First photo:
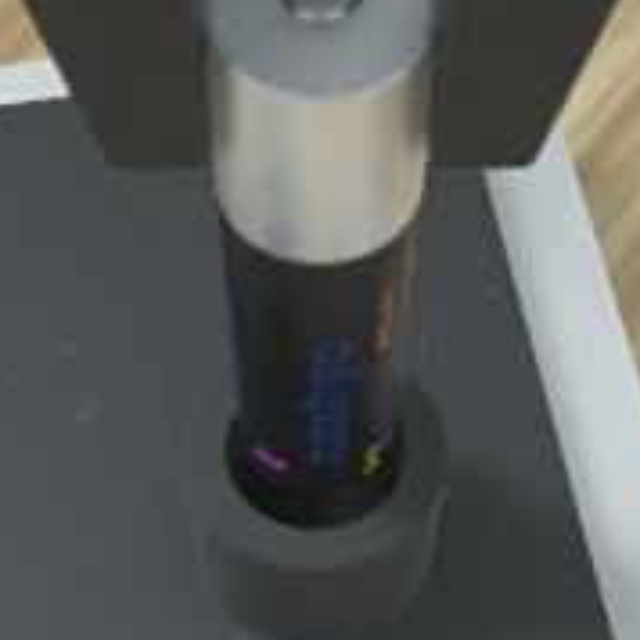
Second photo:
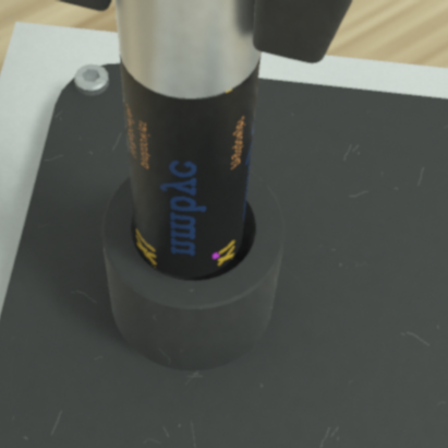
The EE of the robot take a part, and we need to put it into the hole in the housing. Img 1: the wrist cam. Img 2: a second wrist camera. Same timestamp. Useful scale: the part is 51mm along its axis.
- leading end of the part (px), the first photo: (316, 425)
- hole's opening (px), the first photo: (315, 448)
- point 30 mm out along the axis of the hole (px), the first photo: (315, 246)
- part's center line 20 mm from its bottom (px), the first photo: (317, 300)
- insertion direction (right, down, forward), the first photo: [0.01, 0.39, 0.92]
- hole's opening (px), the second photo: (193, 226)
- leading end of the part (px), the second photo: (188, 231)
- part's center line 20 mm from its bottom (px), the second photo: (189, 135)
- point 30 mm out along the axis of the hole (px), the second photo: (196, 71)
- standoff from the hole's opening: 1.1 mm
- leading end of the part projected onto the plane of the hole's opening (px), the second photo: (188, 236)
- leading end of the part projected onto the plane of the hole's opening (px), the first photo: (316, 432)
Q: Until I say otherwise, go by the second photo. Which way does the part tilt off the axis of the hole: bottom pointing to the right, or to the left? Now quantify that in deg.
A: 0.1 deg right
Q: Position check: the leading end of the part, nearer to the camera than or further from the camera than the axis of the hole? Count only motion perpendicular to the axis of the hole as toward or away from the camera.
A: nearer
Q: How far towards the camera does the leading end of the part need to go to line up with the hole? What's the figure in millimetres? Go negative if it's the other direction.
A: -1.6
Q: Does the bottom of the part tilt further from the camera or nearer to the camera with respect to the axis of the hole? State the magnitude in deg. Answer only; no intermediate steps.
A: 0.4 deg nearer
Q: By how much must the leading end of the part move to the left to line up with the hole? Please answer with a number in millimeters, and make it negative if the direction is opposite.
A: -0.6
